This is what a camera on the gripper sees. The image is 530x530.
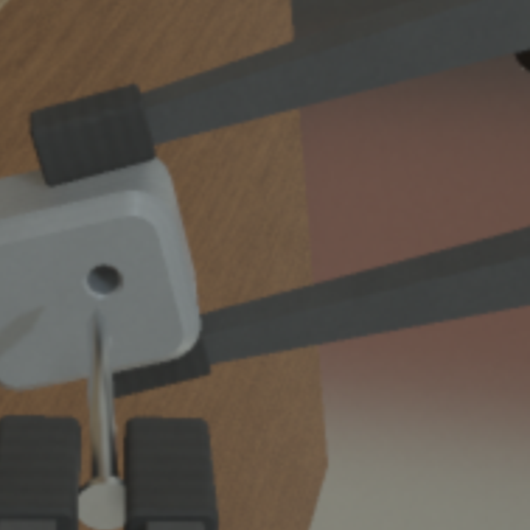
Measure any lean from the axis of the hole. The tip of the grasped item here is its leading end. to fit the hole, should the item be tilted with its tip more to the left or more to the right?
right

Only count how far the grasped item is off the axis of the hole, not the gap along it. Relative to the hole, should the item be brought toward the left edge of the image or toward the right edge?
It should be brought toward the right edge.

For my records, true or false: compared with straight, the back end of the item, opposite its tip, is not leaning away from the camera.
False

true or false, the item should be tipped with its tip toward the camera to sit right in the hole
false

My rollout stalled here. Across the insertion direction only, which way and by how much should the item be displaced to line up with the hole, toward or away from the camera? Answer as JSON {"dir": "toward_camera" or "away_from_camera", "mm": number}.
{"dir": "away_from_camera", "mm": 2.7}

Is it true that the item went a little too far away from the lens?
No
